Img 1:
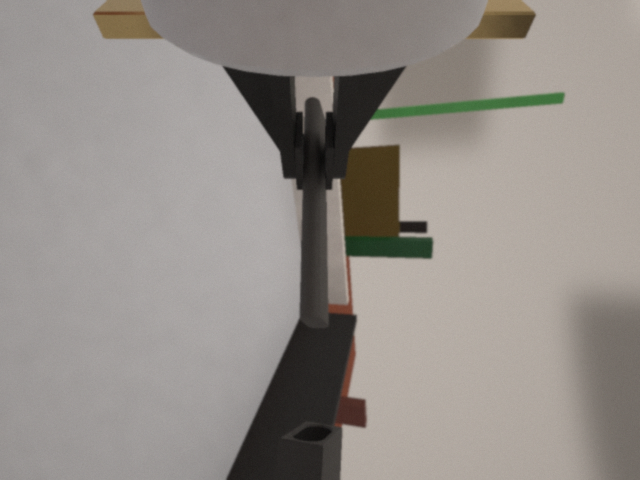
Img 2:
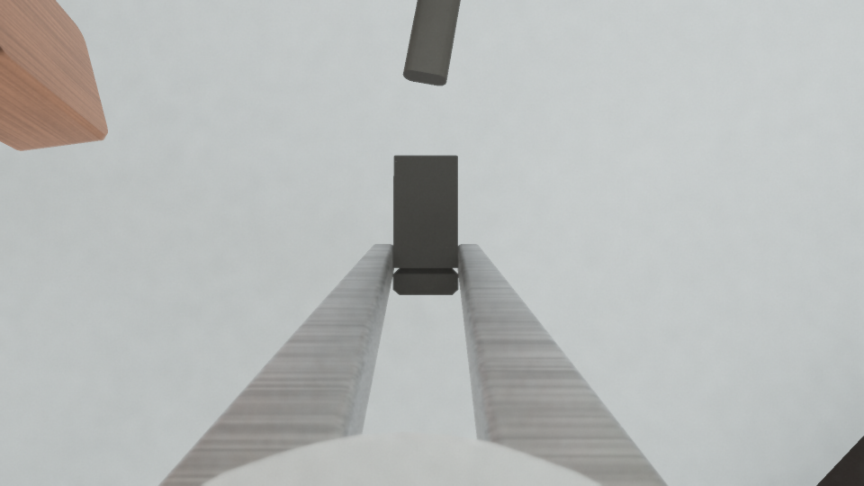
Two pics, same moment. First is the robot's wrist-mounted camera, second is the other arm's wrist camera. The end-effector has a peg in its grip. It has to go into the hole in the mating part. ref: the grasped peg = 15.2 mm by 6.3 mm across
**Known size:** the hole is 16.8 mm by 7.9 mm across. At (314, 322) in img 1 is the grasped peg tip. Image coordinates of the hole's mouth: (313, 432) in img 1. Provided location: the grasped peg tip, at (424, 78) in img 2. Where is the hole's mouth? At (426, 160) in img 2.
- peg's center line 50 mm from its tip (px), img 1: (315, 185)
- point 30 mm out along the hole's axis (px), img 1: (320, 319)
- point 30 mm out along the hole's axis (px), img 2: (426, 72)
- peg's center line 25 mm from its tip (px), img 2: (436, 15)
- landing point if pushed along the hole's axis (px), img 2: (424, 161)
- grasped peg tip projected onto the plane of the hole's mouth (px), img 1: (306, 431)
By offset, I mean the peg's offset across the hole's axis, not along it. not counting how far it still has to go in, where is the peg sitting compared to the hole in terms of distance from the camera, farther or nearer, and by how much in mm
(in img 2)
farther, 2 mm
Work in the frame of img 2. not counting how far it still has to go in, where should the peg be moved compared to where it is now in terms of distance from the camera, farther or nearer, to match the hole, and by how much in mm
nearer, 2 mm
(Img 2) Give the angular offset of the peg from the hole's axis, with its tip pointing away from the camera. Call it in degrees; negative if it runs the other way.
-6.9
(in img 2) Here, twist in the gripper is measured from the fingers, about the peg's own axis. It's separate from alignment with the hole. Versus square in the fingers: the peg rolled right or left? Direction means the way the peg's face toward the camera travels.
left
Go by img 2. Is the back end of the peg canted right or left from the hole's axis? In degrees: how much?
right, 9.3 degrees
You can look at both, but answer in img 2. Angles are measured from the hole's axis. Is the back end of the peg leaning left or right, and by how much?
Right, 9.3°
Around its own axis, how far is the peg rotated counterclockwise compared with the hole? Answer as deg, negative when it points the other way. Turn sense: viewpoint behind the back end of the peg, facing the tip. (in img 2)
2.3
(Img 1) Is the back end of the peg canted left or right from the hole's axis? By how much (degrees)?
left, 4.0 degrees
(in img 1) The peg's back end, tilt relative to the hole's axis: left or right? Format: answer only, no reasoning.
left
